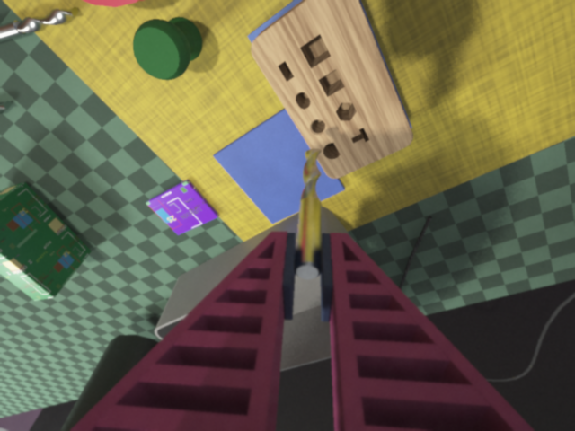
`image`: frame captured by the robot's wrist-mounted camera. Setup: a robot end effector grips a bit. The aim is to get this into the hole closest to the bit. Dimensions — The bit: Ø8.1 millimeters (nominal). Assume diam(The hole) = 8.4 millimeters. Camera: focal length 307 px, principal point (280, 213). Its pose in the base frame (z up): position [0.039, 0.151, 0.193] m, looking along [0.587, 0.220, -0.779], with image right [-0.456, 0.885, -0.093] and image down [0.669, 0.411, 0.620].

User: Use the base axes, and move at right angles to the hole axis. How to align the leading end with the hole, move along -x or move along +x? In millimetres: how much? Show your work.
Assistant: Move right ≈ 2.7 mm, along [-0.52, 0.86, 0.00]
Move to the far side ≈ 4.6 mm, along [0.86, 0.52, 0.00]
x: 2.7 × -0.52 + 4.6 × 0.86 = 2.6 mm
Final answer: +x, 2.6 mm
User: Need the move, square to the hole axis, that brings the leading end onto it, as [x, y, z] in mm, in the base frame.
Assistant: [2.6, 4.7, 0.0]
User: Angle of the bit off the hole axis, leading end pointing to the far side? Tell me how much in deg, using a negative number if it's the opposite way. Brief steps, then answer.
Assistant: Leading end at (313, 152)
50 mm back along its center line: (309, 221)
If it were straight, that would be at (311, 218)
The difference has a component of 3.1 px to the far side
At about 2.2 px/mm, that's 3.1 / 2.2 = 1.4 mm
Its tail end leans asin(1.4 / 50) = 2° that way, so its leading end points to the near side
Final answer: -2
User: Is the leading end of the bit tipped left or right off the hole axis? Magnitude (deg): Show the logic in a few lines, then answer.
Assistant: Leading end at (313, 152)
50 mm back along its center line: (309, 221)
If it were straight, that would be at (311, 218)
The difference has a component of 2.0 px left
At about 2.87 px/mm, that's 2.0 / 2.87 = 0.7 mm
Its tail end leans asin(0.7 / 50) = 1° that way, so its leading end points right
Final answer: Right, 1°
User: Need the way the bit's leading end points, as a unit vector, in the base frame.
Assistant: [-0.03, 0.00, -1.00]
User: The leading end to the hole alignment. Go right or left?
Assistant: Right
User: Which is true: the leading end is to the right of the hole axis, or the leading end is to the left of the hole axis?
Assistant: Left
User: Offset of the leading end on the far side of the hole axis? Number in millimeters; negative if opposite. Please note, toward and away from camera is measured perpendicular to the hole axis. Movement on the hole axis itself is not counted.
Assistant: -4.6
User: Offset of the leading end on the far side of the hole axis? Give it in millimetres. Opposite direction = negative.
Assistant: -4.6
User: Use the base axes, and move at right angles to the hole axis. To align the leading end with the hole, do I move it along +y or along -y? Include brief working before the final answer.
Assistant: Move right ≈ 2.7 mm, along [-0.52, 0.86, 0.00]
Move to the far side ≈ 4.6 mm, along [0.86, 0.52, 0.00]
y: 2.7 × 0.86 + 4.6 × 0.52 = 4.7 mm
Final answer: +y
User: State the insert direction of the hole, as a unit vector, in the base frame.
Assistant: [0.00, 0.00, -1.00]
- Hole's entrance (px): (318, 127)
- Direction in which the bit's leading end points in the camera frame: [0.11, -0.64, 0.76]
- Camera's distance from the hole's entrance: 18.9 cm
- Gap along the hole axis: 40.6 mm
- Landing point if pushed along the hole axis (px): (313, 119)
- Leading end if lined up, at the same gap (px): (318, 160)
